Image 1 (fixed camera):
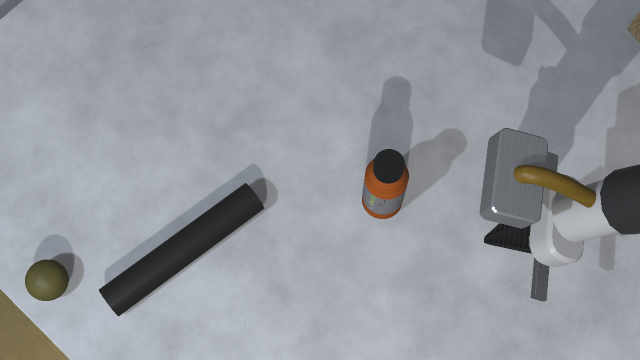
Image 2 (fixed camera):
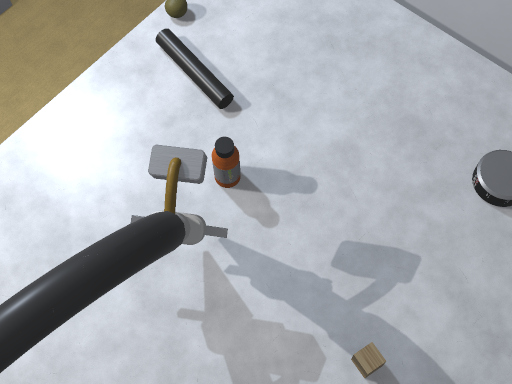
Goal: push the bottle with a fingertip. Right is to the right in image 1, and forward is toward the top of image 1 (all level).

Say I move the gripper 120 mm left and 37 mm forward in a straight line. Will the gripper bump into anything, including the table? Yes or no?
Yes
